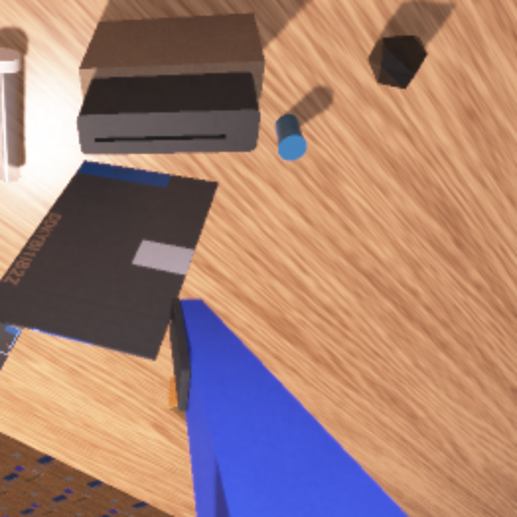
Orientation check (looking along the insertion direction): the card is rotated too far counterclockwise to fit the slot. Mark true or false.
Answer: False
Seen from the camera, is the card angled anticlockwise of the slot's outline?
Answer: No
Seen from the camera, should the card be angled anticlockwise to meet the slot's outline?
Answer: Yes
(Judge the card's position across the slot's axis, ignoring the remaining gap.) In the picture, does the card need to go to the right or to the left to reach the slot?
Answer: It needs to go to the right.
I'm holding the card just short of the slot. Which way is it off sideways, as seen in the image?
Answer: Left.
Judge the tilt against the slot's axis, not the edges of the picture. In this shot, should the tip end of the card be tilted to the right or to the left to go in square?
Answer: It should be tilted to the left.
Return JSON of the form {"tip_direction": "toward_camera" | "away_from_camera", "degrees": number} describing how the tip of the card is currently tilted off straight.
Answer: {"tip_direction": "toward_camera", "degrees": 2.8}
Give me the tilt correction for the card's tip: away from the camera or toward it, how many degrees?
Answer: Away from the camera, 2.8°
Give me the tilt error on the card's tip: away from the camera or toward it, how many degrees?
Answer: Toward the camera, 2.8°
